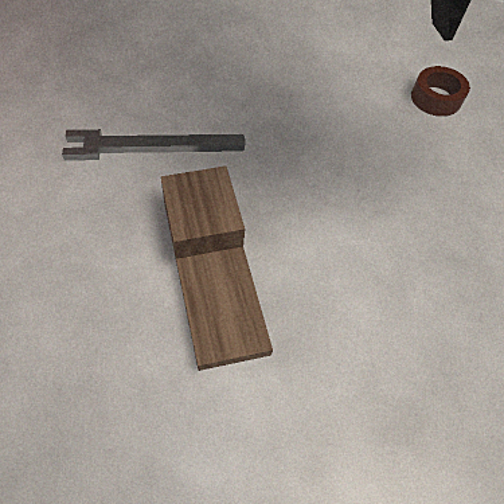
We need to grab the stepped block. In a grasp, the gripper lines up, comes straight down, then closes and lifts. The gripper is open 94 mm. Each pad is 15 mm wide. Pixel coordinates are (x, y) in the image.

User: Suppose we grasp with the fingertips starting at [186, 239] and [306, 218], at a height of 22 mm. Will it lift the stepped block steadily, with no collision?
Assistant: No
